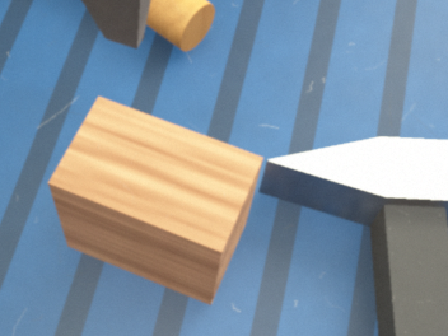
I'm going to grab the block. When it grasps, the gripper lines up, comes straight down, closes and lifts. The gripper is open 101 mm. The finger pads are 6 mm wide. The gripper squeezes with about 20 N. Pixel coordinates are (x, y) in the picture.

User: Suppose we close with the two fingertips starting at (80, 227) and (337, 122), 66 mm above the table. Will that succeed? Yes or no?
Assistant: No
